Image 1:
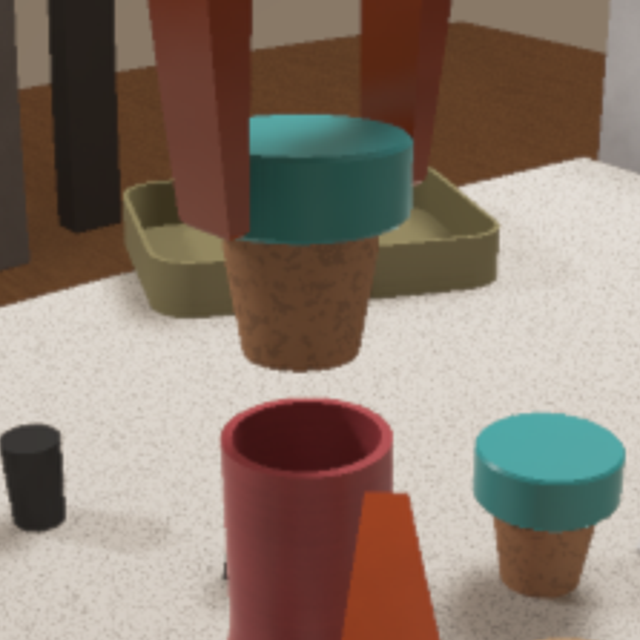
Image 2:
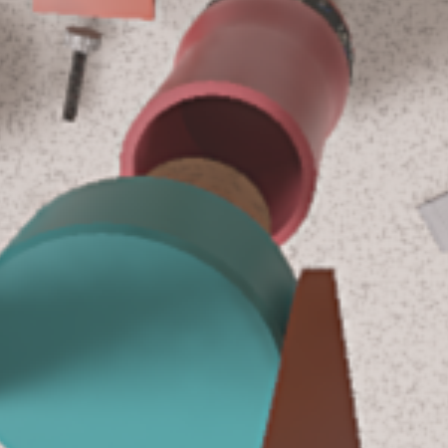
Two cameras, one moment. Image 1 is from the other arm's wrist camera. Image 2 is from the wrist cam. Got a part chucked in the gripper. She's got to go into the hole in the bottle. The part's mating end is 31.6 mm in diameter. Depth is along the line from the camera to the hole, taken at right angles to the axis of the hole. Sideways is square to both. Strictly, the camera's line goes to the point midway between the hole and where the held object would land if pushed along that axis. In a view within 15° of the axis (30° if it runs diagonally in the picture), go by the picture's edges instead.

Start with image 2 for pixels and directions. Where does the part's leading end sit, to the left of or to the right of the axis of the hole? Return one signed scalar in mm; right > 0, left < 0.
+0.6
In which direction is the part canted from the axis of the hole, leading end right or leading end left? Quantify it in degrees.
Right, 1°
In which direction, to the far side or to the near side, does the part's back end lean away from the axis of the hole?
Far side
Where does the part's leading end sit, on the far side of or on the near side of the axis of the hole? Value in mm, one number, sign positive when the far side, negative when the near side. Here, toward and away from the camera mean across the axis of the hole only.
+1.3
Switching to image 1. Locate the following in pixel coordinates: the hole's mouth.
[306, 435]
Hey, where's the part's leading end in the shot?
[301, 350]
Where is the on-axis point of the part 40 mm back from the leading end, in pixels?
[301, 162]
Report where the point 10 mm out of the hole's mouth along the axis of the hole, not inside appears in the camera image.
[306, 393]
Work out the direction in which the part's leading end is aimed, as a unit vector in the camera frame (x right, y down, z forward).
[-0.05, 0.93, 0.37]
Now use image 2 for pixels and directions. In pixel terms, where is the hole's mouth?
[218, 176]
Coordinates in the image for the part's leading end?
[199, 224]
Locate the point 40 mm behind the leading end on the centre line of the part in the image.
[134, 353]
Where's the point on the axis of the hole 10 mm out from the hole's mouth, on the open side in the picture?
[208, 196]
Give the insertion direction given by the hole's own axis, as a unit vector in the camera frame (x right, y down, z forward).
[-0.03, -0.37, 0.93]
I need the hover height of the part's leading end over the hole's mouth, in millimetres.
19.3 mm
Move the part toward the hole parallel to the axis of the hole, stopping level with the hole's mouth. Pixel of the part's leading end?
[218, 182]
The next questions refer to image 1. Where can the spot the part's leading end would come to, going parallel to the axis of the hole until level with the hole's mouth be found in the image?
[302, 432]
